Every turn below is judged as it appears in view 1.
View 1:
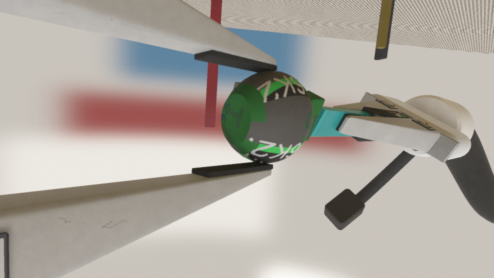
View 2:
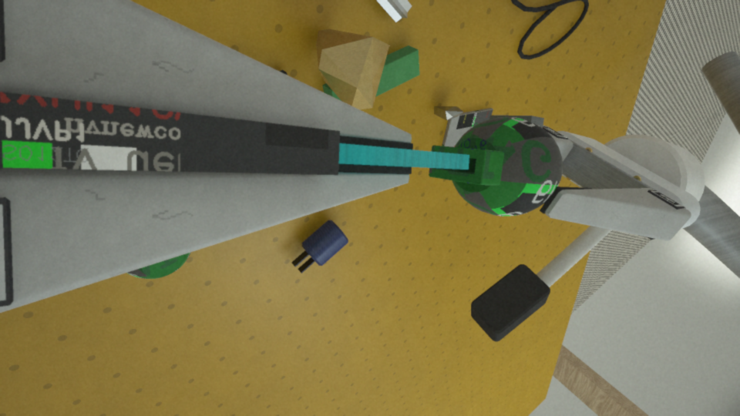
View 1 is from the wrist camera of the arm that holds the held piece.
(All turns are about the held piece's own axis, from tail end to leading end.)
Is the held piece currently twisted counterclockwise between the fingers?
no
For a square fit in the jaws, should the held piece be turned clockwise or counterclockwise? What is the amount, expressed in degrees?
26° counterclockwise
